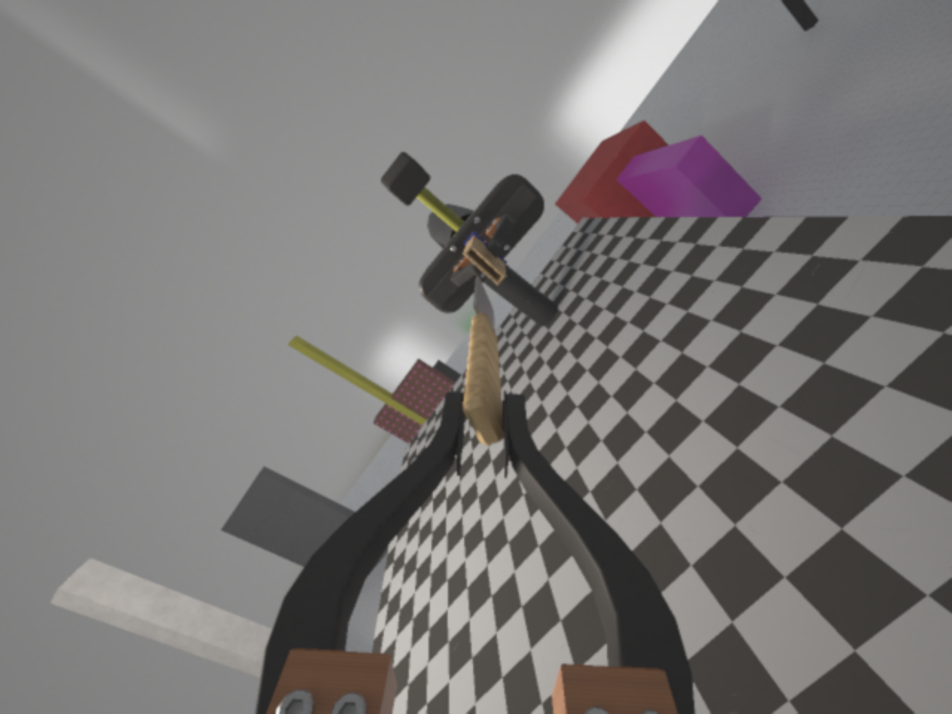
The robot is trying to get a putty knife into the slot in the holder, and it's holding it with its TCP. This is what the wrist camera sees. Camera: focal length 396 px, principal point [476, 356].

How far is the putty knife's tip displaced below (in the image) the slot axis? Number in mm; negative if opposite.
14.1

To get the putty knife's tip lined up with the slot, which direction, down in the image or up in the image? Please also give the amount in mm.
up, 14.1 mm

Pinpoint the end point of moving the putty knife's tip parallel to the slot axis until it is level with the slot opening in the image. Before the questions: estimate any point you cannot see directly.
[485, 285]

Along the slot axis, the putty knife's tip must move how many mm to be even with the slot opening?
Hard to tell when looking along the axis: about 4 to 33 mm. A side view would settle it.

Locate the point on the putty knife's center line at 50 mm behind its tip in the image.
[484, 315]

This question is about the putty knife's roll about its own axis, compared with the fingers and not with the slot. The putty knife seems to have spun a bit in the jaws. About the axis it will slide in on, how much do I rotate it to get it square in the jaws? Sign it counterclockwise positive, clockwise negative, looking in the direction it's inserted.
-25°

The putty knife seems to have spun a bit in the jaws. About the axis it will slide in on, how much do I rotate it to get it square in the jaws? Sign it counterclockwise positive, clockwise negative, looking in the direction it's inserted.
-25°

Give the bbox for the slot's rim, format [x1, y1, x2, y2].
[467, 248, 502, 281]

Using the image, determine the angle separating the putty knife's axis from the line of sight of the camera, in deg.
15 deg

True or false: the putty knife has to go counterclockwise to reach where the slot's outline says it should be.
True.

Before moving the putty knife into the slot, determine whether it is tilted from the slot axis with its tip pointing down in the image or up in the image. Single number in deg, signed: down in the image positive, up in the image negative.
1

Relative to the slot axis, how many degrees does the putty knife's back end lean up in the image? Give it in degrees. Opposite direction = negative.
1

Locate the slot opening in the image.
[484, 265]

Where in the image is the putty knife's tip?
[485, 291]
